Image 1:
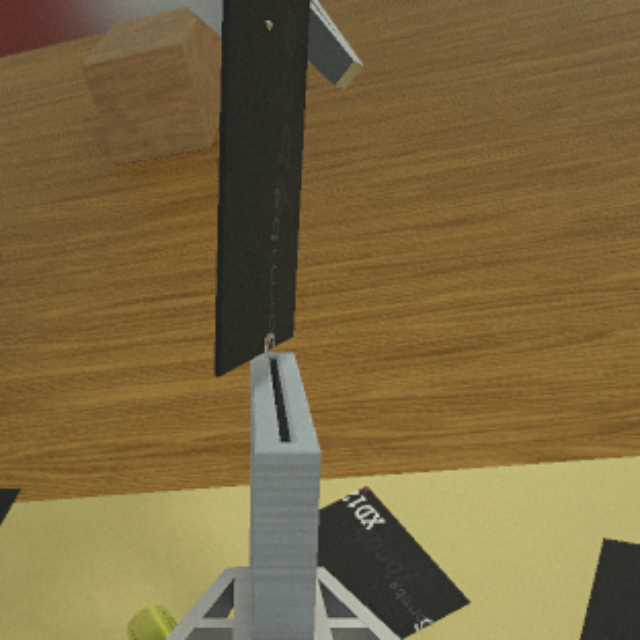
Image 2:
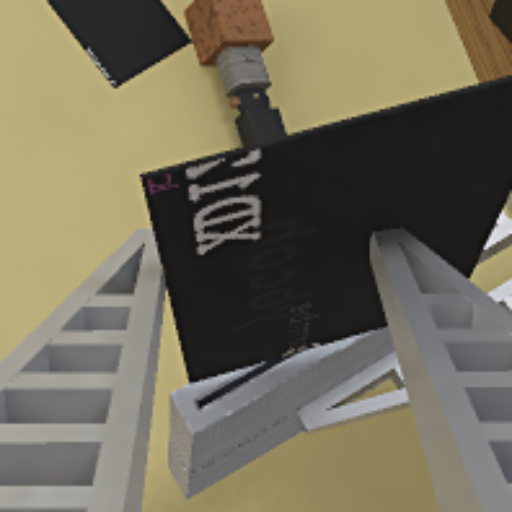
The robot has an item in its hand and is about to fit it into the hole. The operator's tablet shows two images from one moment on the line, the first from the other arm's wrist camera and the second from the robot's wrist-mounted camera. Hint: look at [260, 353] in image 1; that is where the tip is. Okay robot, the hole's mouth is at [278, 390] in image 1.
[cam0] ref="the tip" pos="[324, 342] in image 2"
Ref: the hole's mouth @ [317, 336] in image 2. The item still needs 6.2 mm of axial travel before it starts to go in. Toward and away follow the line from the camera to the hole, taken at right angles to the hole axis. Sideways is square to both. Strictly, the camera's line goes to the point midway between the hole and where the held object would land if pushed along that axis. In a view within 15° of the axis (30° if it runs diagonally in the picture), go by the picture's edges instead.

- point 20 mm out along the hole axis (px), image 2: [332, 300]
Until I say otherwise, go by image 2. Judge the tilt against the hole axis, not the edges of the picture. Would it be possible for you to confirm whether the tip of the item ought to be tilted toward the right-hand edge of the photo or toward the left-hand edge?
It ought to be tilted toward the left-hand edge.
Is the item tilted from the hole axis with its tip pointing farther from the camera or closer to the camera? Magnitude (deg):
farther, 3 degrees
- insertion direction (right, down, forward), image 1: [0.00, 0.93, 0.37]
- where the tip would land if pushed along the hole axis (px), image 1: [260, 388]
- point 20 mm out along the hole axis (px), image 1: [280, 271]
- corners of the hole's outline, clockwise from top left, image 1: [269, 356], [276, 356], [291, 439], [280, 439]
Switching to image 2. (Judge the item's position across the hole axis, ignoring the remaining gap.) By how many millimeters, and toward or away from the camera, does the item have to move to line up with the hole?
2.9 mm away from the camera.
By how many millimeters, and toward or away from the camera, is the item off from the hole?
2.9 mm toward the camera.
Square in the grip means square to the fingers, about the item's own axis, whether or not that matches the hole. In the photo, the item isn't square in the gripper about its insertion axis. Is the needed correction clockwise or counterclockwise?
Clockwise
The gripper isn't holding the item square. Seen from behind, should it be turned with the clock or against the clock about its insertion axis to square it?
It should be turned with the clock.
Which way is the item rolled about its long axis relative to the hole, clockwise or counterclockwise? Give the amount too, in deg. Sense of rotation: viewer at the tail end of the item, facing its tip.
clockwise, 14 degrees
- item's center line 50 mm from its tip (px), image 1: [273, 24]
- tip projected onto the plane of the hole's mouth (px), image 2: [319, 353]
